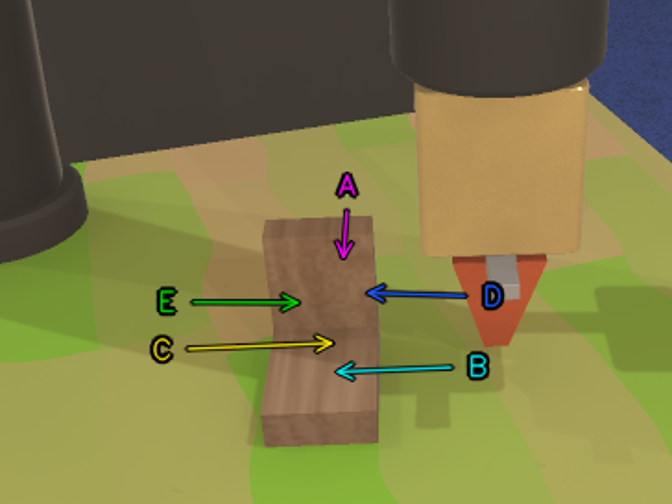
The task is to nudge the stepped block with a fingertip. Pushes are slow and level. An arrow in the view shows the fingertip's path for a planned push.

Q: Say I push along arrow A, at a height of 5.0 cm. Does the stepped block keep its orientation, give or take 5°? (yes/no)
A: no
